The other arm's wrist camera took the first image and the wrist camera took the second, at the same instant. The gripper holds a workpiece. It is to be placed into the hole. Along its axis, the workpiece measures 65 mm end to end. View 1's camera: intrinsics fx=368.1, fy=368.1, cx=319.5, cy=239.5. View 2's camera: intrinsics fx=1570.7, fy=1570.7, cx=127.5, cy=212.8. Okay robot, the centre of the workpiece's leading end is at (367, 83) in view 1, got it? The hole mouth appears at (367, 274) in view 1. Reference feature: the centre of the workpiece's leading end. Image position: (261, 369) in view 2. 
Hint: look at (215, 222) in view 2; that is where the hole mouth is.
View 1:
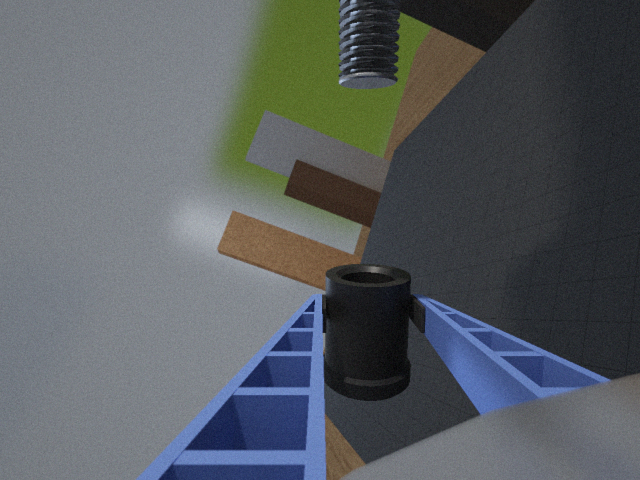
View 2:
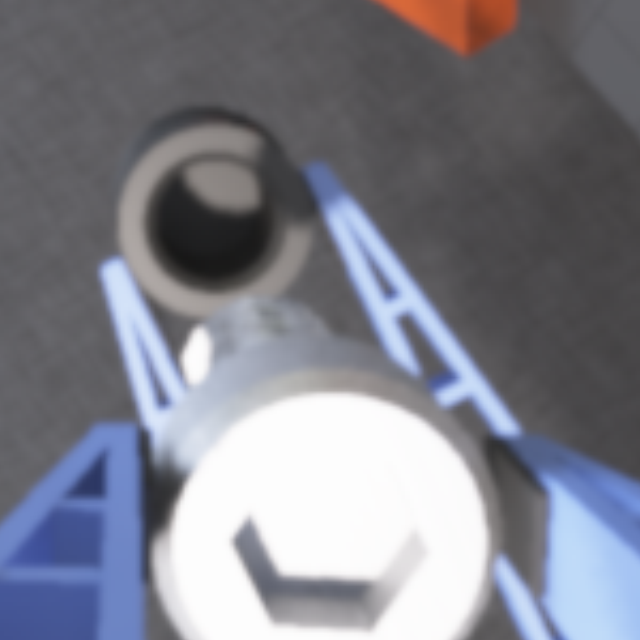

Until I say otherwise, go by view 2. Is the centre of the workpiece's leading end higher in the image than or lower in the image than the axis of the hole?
lower
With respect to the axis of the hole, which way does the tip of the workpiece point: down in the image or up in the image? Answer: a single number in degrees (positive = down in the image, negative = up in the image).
-1
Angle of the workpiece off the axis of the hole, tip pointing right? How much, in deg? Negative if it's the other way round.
0
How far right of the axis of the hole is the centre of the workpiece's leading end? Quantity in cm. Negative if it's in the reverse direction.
0.21
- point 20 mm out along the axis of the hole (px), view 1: (368, 223)
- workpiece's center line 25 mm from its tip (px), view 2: (281, 422)
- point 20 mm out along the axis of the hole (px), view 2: (222, 237)
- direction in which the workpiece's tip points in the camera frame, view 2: [-0.01, -0.14, 0.99]
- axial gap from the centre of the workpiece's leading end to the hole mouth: 6.80 cm
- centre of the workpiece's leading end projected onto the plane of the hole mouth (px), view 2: (227, 285)
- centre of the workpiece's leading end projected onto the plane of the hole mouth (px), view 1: (363, 282)
